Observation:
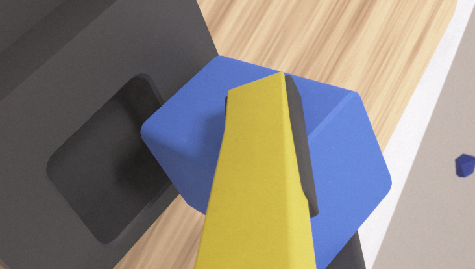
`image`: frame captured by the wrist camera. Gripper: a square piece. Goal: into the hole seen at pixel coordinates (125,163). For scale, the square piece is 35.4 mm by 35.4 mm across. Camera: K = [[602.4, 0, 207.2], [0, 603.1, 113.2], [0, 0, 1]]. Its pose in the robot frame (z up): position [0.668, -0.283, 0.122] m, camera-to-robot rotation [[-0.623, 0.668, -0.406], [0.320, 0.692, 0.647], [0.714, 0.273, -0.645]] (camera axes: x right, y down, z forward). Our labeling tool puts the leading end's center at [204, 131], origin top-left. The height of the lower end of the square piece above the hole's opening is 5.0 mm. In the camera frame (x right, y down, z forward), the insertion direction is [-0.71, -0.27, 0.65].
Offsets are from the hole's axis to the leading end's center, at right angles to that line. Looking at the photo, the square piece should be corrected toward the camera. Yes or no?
Yes
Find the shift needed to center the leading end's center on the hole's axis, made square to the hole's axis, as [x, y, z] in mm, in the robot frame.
[25.0, -9.9, 0.0]
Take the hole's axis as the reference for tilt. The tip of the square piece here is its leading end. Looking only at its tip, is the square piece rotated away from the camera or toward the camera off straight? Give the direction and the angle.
Away from the camera, 9°
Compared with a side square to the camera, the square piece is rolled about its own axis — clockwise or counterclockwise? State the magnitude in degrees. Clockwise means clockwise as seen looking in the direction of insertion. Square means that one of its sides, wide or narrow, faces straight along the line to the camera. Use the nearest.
Clockwise, 28 degrees
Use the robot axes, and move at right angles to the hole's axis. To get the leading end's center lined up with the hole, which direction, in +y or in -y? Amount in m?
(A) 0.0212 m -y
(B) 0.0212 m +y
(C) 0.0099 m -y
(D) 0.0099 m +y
C
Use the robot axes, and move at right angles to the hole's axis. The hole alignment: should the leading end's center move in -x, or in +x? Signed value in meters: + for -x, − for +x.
-0.0250
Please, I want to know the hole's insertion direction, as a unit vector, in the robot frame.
[0.00, 0.00, -1.00]
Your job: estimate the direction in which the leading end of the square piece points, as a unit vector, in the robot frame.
[-0.10, 0.14, -0.99]
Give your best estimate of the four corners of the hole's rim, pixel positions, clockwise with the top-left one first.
[41, 167], [143, 69], [191, 159], [107, 251]
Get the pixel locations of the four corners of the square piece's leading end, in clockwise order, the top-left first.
[138, 129], [219, 54], [261, 133], [190, 205]
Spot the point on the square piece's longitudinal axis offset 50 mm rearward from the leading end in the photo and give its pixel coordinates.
[329, 186]
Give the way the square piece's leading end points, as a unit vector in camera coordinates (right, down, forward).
[-0.60, -0.24, 0.76]
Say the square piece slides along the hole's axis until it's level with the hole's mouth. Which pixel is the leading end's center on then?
[193, 126]
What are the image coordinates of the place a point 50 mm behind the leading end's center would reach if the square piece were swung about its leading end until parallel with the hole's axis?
[347, 190]
